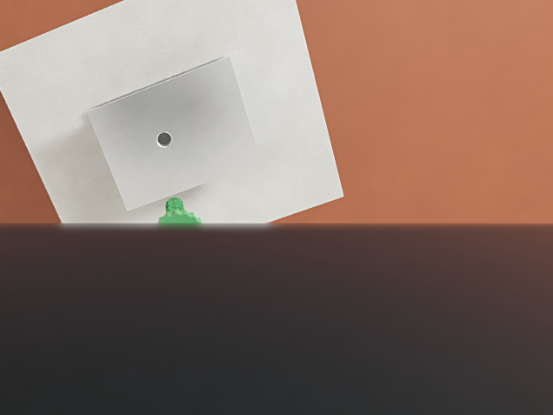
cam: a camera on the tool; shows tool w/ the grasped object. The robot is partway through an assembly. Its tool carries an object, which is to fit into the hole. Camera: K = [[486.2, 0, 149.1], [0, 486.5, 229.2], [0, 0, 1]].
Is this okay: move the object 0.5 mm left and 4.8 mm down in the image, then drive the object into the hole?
No. That move goes the wrong way. Move the object 0.5 mm left and 4.8 mm up in the image. Then slide it straight in.
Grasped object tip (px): [174, 205]
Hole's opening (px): [164, 139]
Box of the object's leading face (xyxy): [165, 197, 183, 214]
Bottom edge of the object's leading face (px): [174, 214]
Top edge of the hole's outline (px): [164, 132]
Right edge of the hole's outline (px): [171, 139]
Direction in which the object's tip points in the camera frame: [0.00, -0.32, 0.95]
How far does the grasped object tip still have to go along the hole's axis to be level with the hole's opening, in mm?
Hard to tell from nearly end-on: roughly 70 to 92 mm. A side view would settle it.
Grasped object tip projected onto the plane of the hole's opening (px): [165, 151]
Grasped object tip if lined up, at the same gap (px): [172, 188]
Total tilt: 2°
